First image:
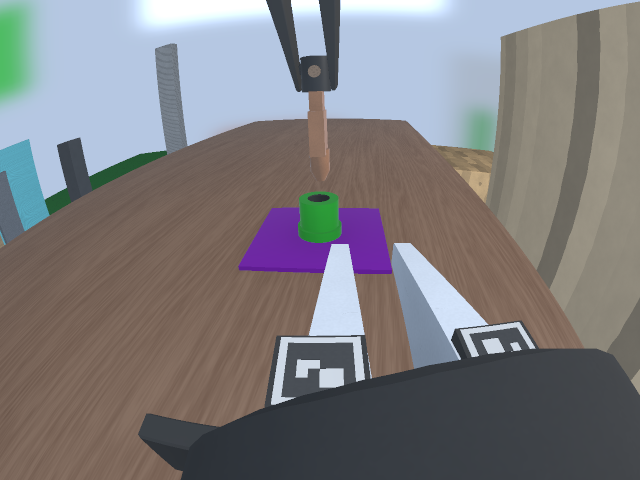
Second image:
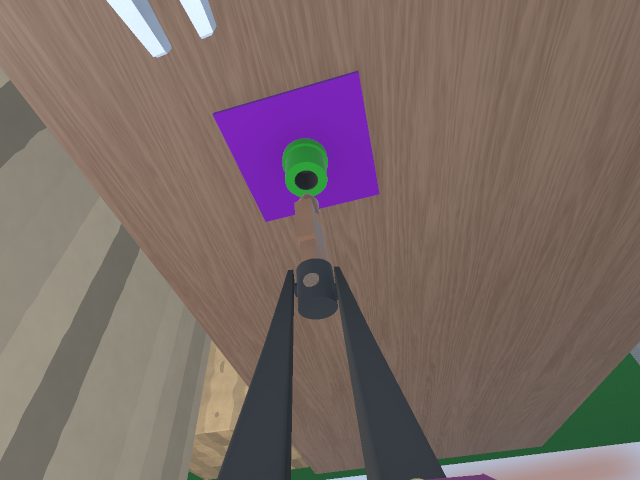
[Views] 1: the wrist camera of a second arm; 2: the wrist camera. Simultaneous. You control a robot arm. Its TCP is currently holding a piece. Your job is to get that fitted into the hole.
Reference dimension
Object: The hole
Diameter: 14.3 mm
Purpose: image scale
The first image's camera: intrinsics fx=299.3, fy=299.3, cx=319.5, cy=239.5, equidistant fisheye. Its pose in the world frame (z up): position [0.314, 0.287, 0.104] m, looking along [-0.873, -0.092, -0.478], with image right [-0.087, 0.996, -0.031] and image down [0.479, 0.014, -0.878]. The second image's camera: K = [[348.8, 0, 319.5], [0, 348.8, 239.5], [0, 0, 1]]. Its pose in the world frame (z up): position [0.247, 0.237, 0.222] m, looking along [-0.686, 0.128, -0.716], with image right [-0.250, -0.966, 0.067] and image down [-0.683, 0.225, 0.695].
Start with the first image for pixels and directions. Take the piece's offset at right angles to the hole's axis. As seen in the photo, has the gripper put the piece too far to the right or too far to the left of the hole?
It has put it too far to the right.
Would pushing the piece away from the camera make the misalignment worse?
Yes
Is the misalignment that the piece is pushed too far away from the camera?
Yes
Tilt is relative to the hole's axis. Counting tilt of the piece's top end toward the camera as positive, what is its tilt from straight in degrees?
-2°
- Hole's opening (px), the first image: (318, 197)
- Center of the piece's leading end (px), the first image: (320, 180)
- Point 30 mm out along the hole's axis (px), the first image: (317, 156)
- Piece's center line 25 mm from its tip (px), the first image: (319, 144)
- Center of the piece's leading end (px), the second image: (307, 197)
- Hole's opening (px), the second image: (306, 180)
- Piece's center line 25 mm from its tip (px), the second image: (309, 223)
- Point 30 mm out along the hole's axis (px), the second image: (308, 209)
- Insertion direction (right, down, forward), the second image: [-0.07, -0.69, 0.72]
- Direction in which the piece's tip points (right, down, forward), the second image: [-0.09, -0.71, 0.70]
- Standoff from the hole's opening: 11.7 mm
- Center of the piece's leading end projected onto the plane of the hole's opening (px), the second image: (306, 186)
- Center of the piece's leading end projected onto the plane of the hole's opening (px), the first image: (321, 195)
